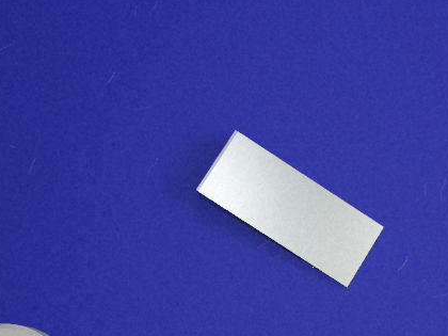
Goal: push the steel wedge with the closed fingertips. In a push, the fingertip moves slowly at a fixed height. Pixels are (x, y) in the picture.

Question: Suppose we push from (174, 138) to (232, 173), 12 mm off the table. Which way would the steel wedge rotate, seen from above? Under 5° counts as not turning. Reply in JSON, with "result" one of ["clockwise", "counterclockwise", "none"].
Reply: {"result": "none"}
